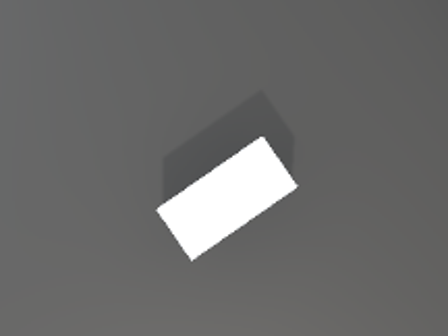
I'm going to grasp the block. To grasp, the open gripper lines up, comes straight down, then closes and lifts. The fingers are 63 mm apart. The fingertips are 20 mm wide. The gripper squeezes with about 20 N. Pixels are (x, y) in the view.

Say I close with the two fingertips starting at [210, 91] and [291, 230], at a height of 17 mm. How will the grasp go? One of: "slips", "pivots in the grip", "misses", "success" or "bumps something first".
success
